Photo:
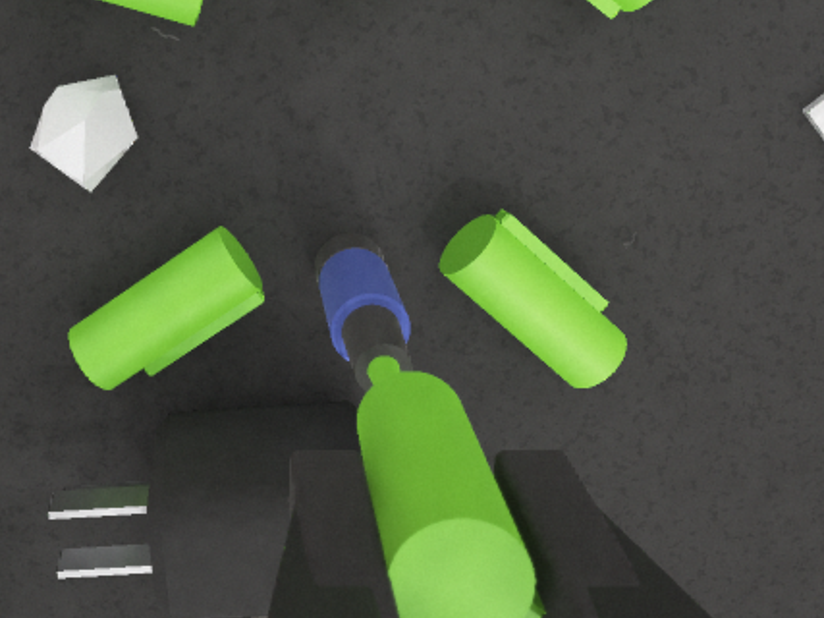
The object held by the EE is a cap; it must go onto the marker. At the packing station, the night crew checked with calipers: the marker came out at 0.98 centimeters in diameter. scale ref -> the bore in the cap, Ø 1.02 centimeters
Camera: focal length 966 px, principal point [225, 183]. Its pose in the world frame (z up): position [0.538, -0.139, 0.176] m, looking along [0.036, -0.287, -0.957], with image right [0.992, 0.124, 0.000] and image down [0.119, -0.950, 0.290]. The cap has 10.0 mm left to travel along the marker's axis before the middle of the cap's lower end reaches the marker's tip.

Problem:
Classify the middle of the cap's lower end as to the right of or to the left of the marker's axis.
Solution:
right
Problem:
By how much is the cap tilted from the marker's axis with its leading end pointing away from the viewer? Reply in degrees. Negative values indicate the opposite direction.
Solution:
6
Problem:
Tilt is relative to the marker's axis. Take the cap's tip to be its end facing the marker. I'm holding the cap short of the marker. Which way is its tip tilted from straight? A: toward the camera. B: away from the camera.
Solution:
B
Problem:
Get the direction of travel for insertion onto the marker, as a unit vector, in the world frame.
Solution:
[0.00, 0.00, -1.00]
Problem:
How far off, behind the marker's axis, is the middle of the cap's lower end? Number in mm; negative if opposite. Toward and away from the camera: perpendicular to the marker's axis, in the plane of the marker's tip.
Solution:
-2.4
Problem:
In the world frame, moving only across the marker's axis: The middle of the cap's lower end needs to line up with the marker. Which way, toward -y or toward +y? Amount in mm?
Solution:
-y, 2.7 mm
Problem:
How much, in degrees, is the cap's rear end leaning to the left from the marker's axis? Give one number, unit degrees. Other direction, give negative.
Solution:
1
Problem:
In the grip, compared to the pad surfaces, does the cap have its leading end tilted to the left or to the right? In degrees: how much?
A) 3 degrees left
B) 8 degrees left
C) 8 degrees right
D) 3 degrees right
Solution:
D
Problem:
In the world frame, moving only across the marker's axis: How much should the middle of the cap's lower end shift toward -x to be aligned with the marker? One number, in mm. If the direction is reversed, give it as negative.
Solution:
0.1
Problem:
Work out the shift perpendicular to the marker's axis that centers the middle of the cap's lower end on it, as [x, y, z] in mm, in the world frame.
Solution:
[-0.1, -2.7, 0.0]
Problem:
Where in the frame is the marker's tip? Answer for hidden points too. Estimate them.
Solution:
[393, 400]
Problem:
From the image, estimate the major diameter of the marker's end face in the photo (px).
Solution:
21 px
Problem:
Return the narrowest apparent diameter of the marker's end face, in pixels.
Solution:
18 px
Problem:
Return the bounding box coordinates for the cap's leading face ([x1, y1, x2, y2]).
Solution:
[356, 370, 463, 468]
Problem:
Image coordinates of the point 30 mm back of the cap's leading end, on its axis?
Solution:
[450, 551]
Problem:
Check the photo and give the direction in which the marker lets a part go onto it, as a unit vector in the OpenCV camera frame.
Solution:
[0.00, -0.29, 0.96]
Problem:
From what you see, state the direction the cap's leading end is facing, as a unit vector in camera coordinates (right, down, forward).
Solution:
[0.05, -0.21, 0.98]
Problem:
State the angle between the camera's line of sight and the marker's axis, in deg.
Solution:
31 degrees
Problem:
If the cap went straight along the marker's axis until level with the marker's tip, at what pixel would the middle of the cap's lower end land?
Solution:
[397, 383]
